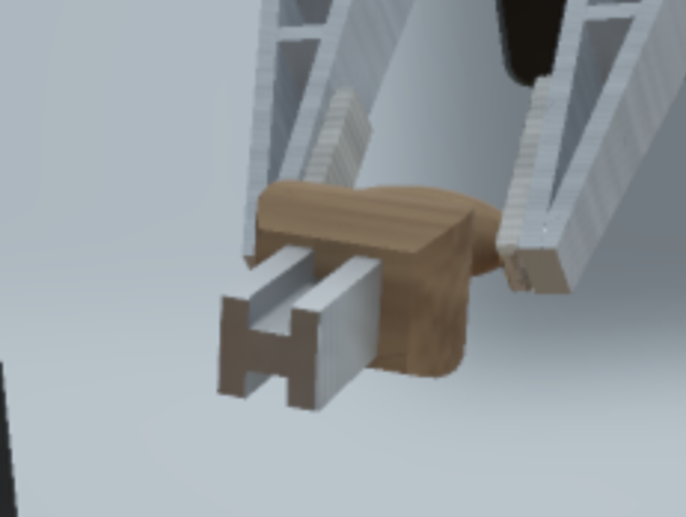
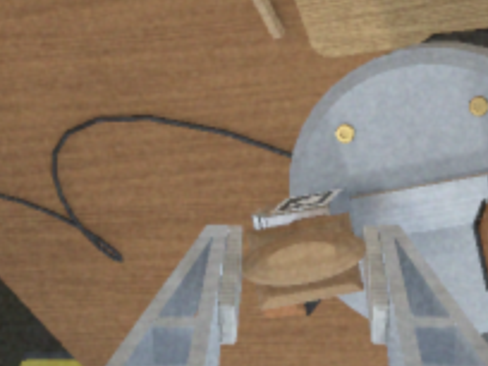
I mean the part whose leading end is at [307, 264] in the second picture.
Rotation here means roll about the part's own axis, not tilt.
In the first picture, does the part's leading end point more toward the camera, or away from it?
toward
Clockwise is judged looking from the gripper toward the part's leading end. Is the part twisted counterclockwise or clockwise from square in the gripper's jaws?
counterclockwise
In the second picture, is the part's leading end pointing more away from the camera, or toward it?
away
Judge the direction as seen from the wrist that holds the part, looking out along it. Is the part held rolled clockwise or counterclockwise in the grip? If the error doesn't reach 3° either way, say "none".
counterclockwise
